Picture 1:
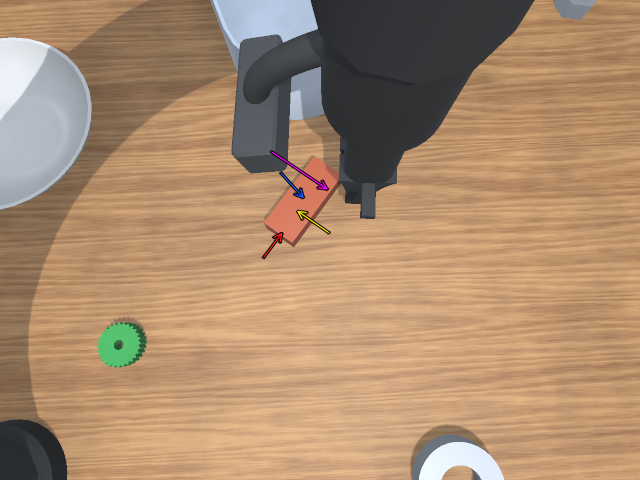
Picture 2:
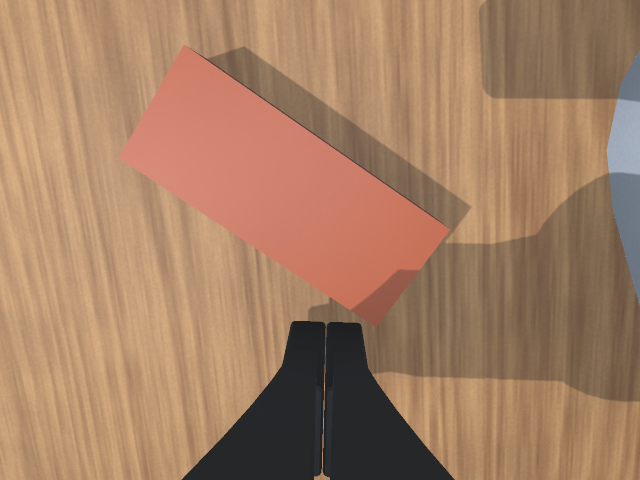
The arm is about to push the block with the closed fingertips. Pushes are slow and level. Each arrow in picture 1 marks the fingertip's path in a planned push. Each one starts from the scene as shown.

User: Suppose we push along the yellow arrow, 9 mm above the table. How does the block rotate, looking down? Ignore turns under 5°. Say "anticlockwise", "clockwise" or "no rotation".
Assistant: clockwise

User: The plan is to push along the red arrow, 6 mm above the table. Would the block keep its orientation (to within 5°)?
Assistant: Yes.
